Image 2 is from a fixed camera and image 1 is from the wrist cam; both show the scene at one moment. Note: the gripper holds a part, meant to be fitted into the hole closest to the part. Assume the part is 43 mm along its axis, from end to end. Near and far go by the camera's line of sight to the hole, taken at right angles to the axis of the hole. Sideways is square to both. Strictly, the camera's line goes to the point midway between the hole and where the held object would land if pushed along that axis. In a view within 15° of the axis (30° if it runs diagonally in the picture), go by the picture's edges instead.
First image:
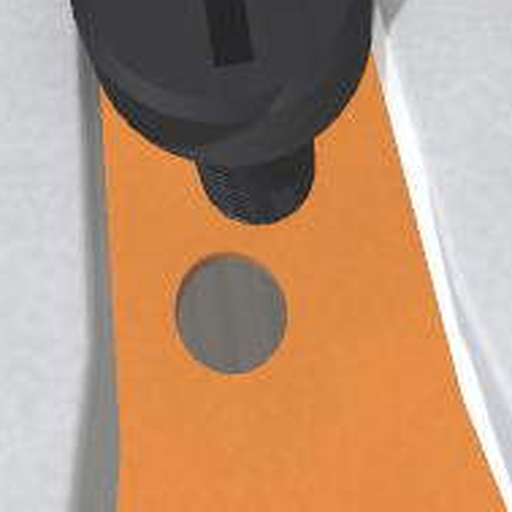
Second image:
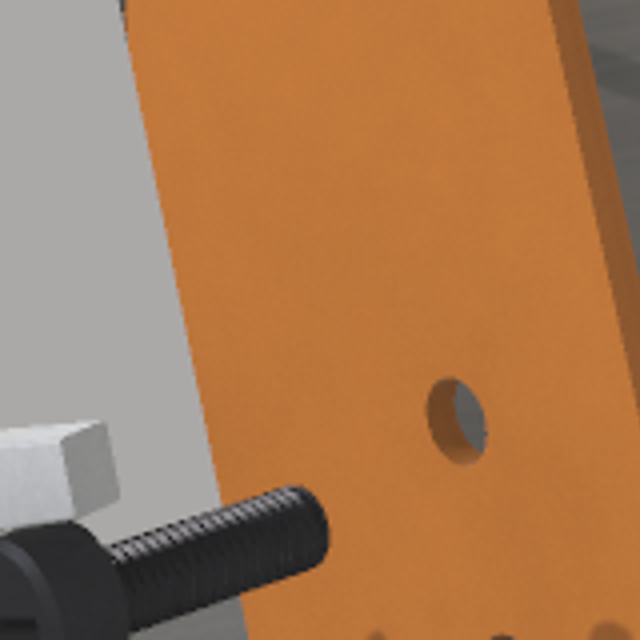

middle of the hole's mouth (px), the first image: [230, 310]
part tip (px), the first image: [257, 165]
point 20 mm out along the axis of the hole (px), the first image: [219, 268]
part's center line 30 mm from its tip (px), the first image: [232, 36]
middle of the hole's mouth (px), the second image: [456, 421]
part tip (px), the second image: [303, 525]
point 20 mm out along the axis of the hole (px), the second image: [334, 463]
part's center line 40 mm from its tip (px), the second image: [25, 622]
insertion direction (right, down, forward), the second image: [0.73, -0.09, 0.68]
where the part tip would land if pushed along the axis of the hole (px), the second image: [493, 458]
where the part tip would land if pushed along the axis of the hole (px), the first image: [269, 243]
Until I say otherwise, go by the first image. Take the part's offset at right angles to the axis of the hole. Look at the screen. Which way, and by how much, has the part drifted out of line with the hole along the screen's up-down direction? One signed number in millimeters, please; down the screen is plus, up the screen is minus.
-6 mm
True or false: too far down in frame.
False
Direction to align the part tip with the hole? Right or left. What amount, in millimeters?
left, 4 mm
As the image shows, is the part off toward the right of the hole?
Yes
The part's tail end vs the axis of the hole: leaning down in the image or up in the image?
up
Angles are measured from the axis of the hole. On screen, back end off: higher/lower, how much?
Higher, 2°
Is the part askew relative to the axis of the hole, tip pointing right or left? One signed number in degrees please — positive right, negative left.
+1
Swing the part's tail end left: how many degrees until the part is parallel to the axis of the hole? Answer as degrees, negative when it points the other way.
-1
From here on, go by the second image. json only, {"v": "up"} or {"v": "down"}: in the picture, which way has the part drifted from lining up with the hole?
{"v": "down"}
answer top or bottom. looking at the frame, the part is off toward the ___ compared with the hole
bottom
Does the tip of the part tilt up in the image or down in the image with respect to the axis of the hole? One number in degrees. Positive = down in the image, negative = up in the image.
0
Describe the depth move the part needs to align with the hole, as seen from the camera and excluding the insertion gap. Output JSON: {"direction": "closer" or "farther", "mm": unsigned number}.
{"direction": "farther", "mm": 4}
